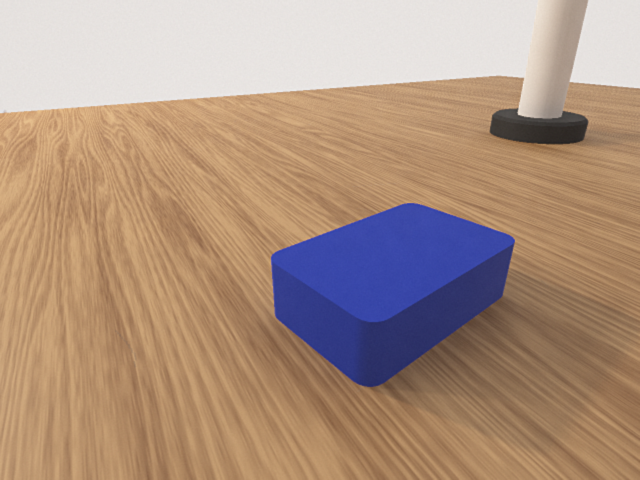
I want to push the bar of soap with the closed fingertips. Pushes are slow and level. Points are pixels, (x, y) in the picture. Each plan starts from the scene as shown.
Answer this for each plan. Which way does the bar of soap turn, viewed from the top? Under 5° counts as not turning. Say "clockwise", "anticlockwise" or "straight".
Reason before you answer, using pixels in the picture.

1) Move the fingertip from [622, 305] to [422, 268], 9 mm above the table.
Center of mass: [394, 275]
Looking along the push, its line passes 15 mm right of the center of mass.
Pushing on the right turns it counterclockwise.
Answer: anticlockwise

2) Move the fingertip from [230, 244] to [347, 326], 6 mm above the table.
Center of mass: [394, 275]
Looking along the push, its line passes 30 mm right of the center of mass.
Pushing on the right turns it counterclockwise.
Answer: anticlockwise

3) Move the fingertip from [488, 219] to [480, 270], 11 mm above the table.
Center of mass: [394, 275]
Looking along the push, its line passes 30 mm left of the center of mass.
Pushing on the left turns it clockwise.
Answer: clockwise
